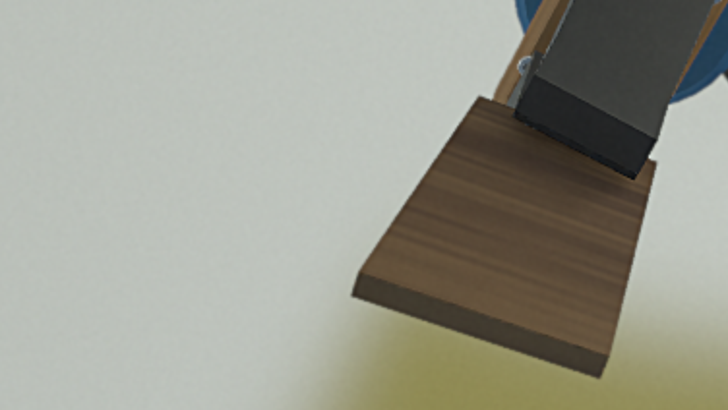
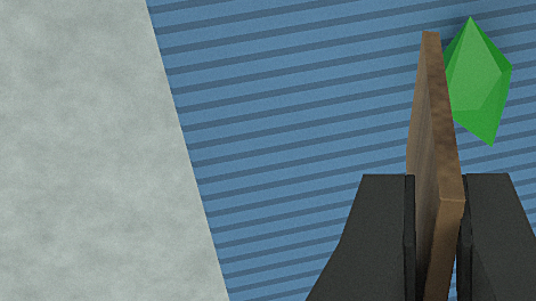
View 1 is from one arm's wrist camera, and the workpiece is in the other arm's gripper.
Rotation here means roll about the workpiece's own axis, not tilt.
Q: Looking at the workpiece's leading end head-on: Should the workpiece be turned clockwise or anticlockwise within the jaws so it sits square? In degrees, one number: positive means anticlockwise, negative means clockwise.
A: -8.1
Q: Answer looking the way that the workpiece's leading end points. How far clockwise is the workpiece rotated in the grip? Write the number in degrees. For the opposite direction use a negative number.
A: 8.1
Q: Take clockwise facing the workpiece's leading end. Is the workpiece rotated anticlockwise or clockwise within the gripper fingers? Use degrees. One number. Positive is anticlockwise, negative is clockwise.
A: 8.1
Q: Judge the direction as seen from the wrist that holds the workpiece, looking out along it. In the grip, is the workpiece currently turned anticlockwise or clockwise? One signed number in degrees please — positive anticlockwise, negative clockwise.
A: -8.1
